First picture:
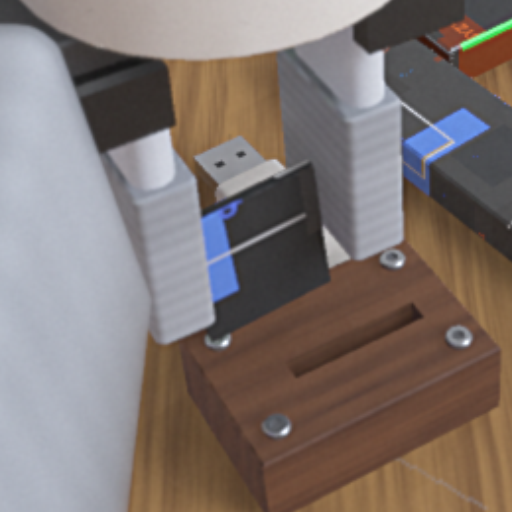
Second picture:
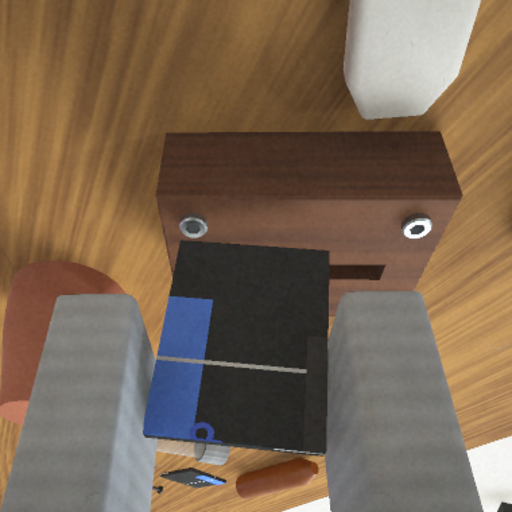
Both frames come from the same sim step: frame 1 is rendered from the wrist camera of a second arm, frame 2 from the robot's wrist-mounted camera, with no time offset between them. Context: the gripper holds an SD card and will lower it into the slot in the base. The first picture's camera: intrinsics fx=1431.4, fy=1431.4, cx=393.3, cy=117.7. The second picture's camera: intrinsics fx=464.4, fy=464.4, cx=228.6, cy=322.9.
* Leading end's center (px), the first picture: (269, 308)
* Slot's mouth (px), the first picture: (355, 339)
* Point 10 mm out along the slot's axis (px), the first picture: (353, 301)
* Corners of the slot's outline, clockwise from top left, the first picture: (284, 361), (411, 301), (424, 317), (296, 378)
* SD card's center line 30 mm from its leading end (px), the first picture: (247, 200)
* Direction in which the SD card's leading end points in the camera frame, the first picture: [0.06, 0.68, 0.73]
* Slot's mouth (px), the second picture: (311, 272)
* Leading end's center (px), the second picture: (254, 248)
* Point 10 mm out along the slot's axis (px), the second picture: (315, 316)
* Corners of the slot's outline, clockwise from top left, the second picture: (241, 264), (385, 265), (379, 279), (241, 279)
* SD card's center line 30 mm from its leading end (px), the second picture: (234, 430)
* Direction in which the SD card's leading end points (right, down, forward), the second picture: [0.11, -0.88, 0.46]
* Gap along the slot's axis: 4.2 mm
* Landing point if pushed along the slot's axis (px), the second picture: (254, 229)
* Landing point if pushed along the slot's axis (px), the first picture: (271, 324)
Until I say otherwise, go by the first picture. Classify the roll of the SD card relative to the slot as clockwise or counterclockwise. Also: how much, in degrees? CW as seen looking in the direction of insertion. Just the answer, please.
0.0 degrees
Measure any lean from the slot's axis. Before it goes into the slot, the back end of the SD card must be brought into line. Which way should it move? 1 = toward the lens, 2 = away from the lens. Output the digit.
2
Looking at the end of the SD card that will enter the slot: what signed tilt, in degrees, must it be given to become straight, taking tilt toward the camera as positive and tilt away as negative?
6.4°
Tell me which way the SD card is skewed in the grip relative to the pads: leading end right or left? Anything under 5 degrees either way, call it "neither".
Right
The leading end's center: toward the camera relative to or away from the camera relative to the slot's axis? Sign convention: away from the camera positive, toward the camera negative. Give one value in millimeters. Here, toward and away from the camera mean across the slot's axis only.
5.6
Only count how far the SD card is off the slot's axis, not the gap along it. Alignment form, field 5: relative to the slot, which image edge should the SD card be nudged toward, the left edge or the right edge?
Right edge
